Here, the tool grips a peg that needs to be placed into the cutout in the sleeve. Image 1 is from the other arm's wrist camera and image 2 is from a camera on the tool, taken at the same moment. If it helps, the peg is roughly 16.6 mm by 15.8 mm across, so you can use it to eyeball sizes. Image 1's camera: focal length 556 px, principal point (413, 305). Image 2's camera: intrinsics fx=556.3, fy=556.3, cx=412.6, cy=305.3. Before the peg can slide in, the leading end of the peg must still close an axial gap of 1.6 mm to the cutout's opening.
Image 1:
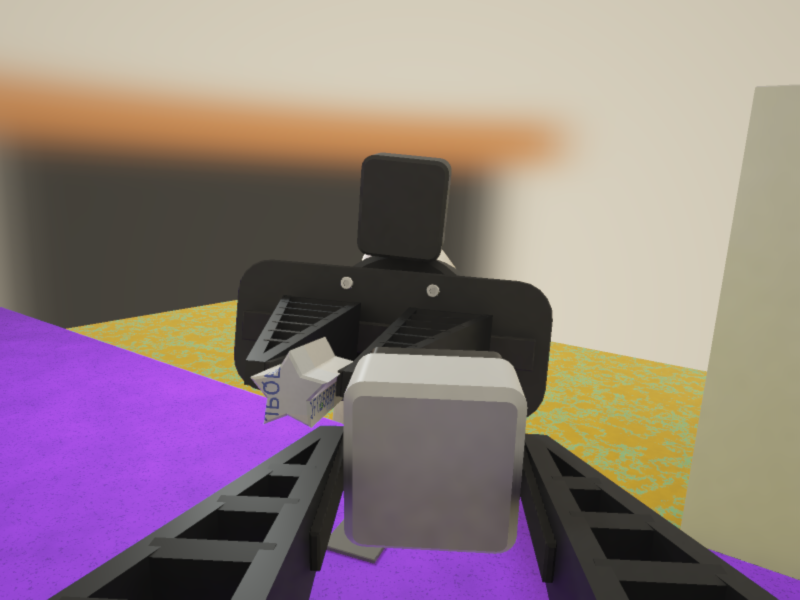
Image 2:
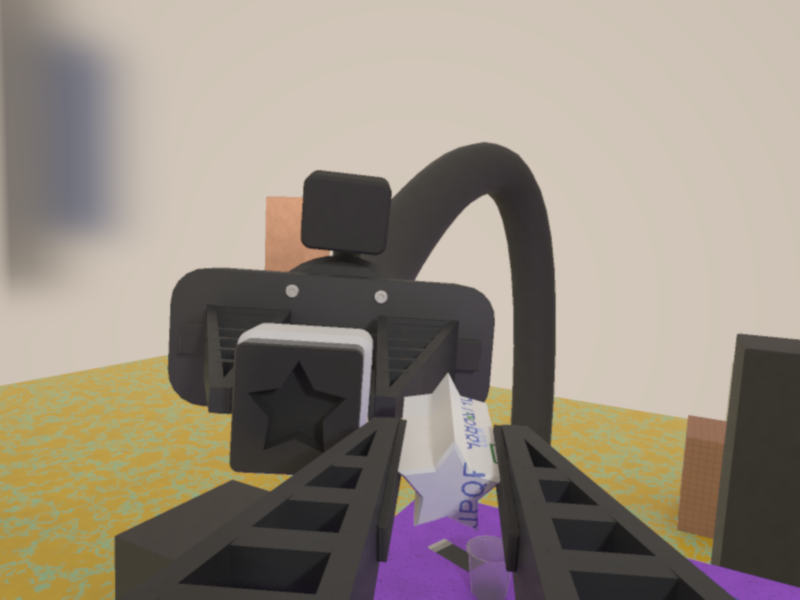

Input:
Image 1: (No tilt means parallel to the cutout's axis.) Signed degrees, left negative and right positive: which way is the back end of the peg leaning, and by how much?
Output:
+7°
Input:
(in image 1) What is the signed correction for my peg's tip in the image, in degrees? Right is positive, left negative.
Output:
7°
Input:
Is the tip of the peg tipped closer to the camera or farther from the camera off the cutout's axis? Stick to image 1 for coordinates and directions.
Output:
closer
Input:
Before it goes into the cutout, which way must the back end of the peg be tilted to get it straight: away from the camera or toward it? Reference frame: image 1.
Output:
The back end must be tilted 9° toward the camera.
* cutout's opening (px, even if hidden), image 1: (433, 412)
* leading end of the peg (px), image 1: (287, 393)
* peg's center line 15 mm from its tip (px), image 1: (308, 379)
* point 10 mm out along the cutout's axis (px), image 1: (434, 392)
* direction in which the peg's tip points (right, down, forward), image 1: [-0.11, 0.05, -0.99]
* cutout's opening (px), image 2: (296, 411)
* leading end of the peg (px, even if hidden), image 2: (444, 411)
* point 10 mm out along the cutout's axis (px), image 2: (288, 425)
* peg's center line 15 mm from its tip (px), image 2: (446, 448)
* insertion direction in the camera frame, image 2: [-0.06, -0.07, 1.00]
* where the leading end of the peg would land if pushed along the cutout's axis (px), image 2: (443, 409)
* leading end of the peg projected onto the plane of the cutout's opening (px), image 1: (285, 396)
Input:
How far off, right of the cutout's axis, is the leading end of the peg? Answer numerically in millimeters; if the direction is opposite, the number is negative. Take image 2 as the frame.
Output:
30.3
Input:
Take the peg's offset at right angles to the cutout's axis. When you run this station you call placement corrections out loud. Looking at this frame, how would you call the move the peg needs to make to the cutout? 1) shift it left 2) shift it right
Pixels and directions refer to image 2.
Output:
1
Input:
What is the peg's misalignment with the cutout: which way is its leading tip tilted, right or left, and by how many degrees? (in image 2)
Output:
Right, 5 degrees
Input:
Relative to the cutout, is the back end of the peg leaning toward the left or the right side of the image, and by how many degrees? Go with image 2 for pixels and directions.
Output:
Toward the left side, 5 degrees
